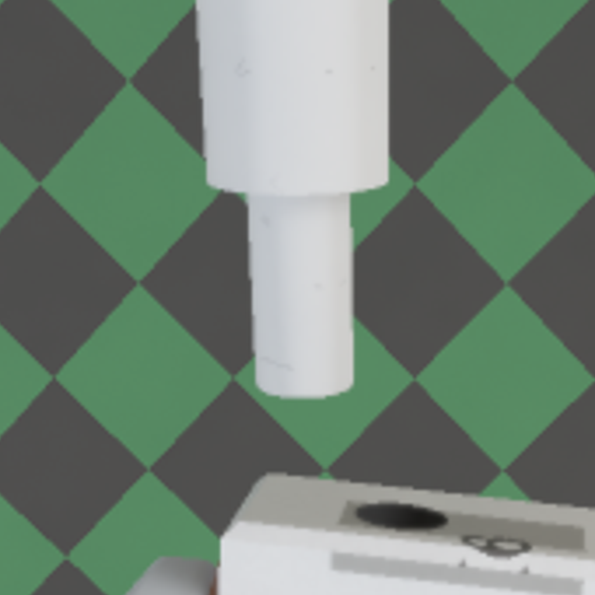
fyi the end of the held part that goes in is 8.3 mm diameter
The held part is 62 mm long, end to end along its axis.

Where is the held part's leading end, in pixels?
(305, 385)
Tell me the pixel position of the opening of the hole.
(401, 516)
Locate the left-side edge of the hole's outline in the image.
(354, 512)
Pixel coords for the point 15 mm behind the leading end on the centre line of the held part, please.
(298, 198)
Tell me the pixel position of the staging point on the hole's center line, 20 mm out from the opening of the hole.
(422, 291)
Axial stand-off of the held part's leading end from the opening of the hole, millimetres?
12 mm
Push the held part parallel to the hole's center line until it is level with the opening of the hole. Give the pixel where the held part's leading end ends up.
(296, 524)
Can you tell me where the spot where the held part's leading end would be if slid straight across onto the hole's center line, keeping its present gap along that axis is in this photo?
(413, 381)
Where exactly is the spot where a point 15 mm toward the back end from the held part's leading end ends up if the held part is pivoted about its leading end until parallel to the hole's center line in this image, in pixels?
(316, 197)
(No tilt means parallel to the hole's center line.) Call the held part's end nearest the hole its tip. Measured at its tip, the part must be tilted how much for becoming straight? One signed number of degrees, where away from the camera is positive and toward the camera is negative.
-3°
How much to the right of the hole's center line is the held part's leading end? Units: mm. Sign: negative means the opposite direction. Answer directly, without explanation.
-9
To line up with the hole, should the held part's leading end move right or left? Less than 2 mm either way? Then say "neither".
right
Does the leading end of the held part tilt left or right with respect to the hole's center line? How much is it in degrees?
5 degrees right
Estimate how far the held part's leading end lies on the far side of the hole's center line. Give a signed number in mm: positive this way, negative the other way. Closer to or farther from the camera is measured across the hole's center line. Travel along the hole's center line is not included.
-5
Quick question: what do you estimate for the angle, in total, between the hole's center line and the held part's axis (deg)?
6
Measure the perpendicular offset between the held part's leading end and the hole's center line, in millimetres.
11
